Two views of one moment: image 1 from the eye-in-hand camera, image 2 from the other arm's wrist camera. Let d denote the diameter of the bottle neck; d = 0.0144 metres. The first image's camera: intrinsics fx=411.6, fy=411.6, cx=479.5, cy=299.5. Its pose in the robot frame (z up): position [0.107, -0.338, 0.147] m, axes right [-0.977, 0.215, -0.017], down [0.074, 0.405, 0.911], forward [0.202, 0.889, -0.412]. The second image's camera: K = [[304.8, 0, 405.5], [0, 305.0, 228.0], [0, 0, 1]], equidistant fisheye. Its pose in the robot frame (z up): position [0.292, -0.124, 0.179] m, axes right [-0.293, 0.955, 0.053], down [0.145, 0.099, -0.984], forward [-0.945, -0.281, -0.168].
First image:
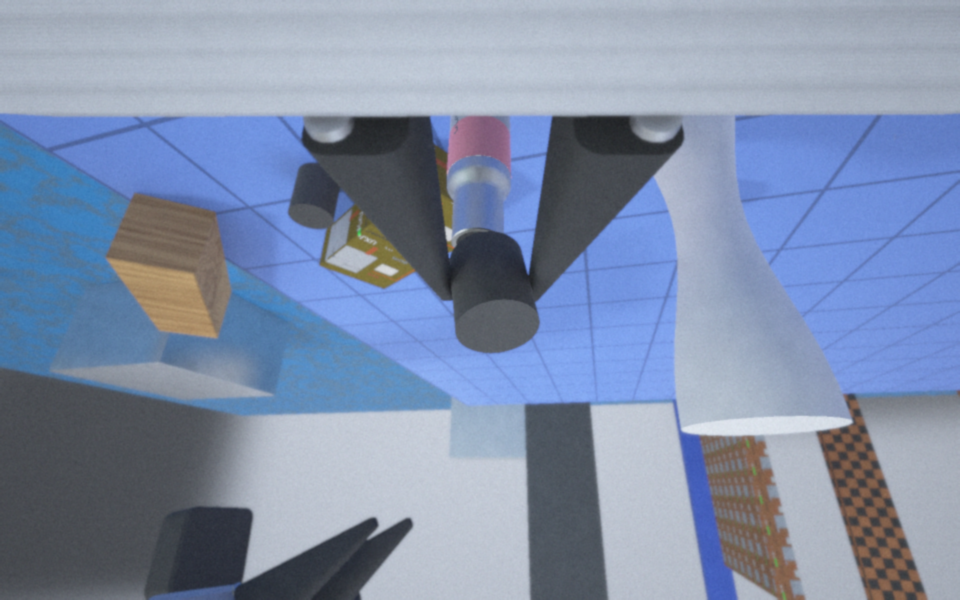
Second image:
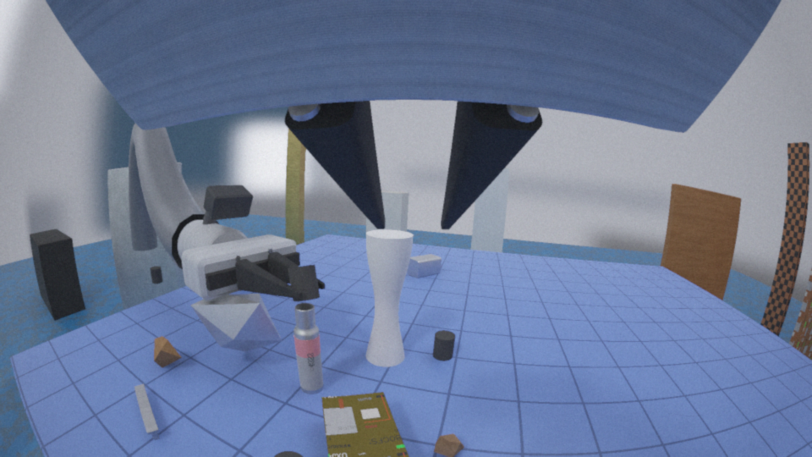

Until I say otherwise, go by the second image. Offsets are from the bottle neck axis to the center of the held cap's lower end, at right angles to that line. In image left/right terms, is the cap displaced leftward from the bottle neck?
No
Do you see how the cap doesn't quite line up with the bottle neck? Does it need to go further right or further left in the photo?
It needs to go further left.
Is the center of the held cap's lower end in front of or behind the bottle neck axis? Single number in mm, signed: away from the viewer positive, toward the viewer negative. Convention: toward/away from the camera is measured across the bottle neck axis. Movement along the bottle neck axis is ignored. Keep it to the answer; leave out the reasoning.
1
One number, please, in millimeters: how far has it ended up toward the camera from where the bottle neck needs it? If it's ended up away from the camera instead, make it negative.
-1 mm
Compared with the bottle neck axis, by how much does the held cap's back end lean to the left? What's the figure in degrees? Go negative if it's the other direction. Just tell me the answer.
6.4
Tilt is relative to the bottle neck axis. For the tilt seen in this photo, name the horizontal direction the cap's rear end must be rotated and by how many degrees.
Right, 6.4°
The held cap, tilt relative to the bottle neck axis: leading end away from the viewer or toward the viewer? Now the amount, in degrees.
18.0° toward
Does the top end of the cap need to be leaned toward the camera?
Yes
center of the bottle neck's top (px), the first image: (477, 243)
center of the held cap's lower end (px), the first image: (485, 259)
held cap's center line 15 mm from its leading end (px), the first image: (492, 300)
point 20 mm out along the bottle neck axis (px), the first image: (476, 310)
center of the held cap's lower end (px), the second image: (306, 299)
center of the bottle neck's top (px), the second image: (304, 306)
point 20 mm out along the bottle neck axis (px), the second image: (303, 280)
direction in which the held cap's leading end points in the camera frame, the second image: [0.16, 0.98, -0.09]
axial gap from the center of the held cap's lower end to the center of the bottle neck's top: 5 mm
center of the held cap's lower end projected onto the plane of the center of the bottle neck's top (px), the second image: (307, 305)
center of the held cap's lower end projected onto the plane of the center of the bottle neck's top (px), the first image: (486, 243)
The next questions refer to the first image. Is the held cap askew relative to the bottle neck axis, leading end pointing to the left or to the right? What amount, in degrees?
6.8° left
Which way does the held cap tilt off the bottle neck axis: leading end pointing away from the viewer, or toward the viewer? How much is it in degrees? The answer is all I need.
17.9° away
